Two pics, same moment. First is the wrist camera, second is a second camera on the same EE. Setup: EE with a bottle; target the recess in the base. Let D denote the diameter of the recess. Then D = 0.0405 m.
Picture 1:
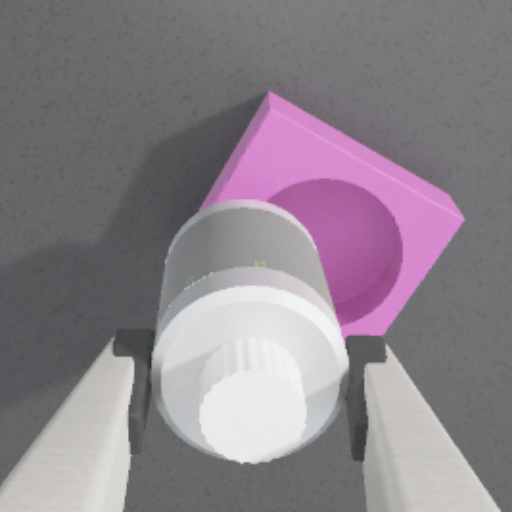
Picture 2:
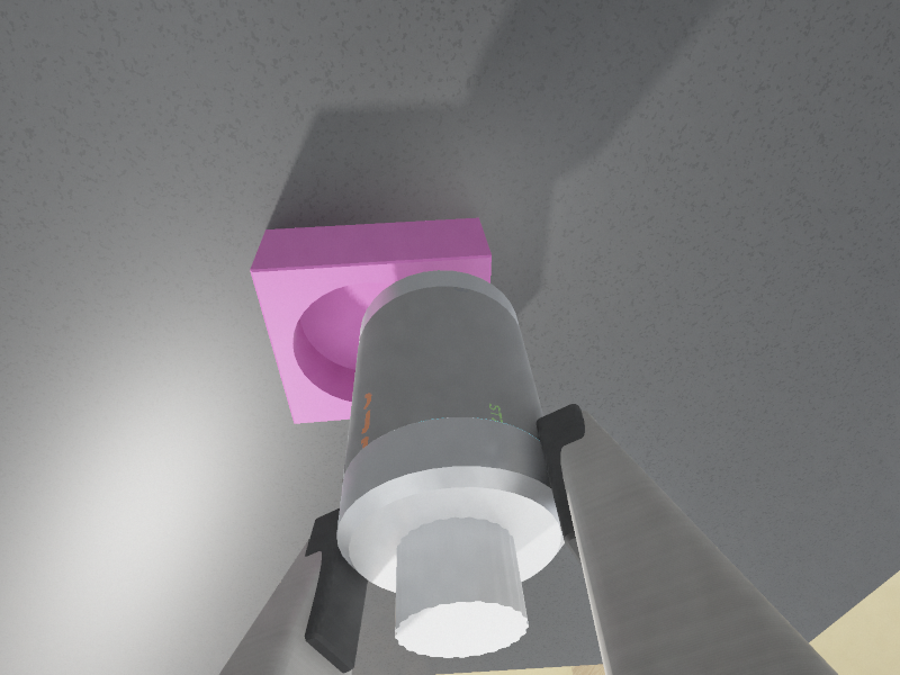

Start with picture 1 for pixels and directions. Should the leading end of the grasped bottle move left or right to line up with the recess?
right
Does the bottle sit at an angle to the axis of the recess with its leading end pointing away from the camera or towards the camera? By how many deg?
towards, 0.3 degrees
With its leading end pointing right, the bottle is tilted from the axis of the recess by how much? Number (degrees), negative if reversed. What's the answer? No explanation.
-2.6
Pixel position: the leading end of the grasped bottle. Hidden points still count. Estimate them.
(242, 269)
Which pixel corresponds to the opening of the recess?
(322, 255)
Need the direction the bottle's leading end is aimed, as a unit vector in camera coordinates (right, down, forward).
[-0.02, -0.34, 0.94]
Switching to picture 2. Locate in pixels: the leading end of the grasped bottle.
(439, 332)
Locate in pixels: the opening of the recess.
(373, 348)
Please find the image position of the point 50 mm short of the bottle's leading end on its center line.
(453, 522)
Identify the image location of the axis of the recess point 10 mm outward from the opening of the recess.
(372, 374)
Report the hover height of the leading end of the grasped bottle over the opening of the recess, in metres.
0.0084 m
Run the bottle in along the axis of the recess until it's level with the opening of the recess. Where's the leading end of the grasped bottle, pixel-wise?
(436, 312)
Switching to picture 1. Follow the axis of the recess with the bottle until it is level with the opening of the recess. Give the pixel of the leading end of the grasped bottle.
(243, 256)
